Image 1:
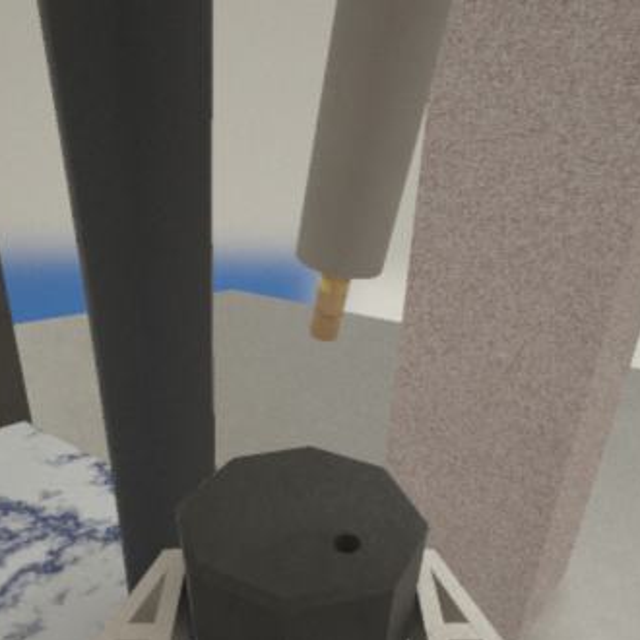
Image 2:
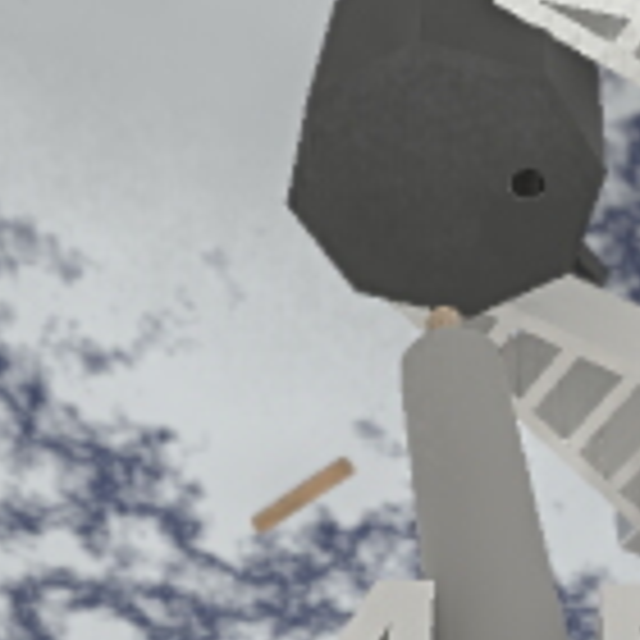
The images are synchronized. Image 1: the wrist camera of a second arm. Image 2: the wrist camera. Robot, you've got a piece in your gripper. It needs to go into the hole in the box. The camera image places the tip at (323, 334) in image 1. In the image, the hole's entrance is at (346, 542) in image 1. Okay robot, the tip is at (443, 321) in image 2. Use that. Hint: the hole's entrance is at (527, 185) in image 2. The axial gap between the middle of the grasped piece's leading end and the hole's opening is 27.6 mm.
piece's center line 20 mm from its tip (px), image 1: (361, 155)
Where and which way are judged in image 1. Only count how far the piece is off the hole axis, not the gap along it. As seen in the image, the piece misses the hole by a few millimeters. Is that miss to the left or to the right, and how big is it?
To the left, 4.6 mm
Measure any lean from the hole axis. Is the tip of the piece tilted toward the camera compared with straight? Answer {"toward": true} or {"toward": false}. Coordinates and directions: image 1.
{"toward": false}
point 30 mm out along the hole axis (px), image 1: (362, 339)
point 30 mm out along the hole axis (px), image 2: (524, 340)
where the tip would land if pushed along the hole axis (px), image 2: (456, 180)
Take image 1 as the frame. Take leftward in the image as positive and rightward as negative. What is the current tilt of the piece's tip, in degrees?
9°
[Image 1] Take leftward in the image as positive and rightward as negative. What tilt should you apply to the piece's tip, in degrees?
-9°
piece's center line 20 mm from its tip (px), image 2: (463, 436)
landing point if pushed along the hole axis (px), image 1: (317, 509)
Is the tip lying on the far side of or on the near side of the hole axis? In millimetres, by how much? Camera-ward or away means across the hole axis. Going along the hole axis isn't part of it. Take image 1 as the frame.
far side, 7.1 mm
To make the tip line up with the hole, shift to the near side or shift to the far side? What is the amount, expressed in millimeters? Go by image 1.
near side, 7.1 mm
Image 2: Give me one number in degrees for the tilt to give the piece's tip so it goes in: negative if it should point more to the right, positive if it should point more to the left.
-8°
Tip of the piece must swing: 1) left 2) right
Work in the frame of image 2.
2
